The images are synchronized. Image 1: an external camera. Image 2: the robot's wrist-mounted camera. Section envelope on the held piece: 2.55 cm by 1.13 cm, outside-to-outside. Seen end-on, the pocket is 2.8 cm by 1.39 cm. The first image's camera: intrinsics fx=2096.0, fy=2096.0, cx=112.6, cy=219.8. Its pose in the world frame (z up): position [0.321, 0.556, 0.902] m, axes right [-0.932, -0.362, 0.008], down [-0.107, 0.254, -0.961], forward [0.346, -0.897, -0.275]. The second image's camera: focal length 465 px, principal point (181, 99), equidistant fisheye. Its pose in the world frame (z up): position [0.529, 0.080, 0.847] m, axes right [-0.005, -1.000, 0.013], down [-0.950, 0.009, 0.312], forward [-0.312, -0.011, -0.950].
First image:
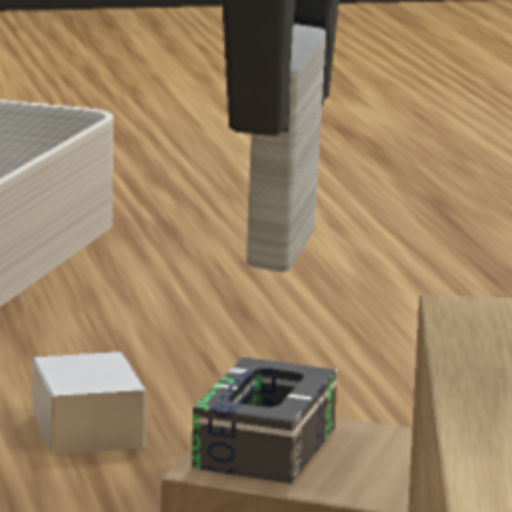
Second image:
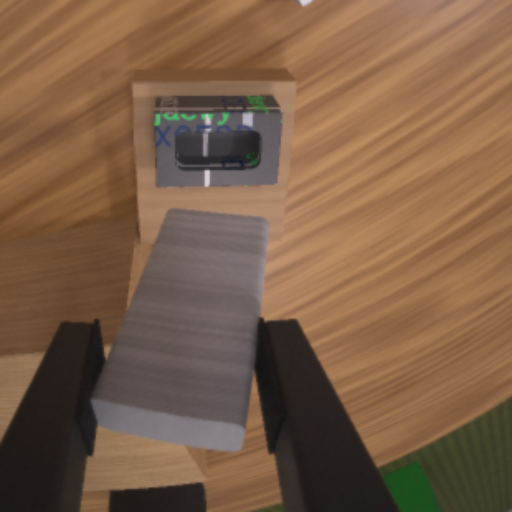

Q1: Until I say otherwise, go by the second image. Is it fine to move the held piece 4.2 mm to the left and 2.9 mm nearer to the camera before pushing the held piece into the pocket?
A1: Not yet. That move goes the wrong way. Swing the held piece's rear end 13° to the right and 2° nearer to the camera, pivoting on its tip. Shift the held piece 4.2 mm to the right and 2.9 mm nearer to the camera. Then slide it straight in.
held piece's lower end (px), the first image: (280, 245)
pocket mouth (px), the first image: (266, 387)
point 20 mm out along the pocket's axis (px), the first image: (268, 313)
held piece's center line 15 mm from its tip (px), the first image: (283, 193)
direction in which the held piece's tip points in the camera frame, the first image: [0.00, 0.87, 0.49]
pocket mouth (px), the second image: (218, 151)
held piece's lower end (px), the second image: (216, 230)
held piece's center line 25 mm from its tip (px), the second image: (198, 303)
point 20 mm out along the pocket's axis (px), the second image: (224, 180)
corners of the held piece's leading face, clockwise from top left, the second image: (166, 206), (270, 217), (266, 252), (167, 241)
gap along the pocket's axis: 39.6 mm
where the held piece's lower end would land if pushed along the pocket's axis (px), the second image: (206, 161)
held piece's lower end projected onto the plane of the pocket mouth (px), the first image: (276, 393)
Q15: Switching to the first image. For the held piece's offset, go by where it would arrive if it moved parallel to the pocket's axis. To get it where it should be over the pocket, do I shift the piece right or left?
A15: left
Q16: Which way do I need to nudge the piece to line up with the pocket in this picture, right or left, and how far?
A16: Left, 2.4 mm
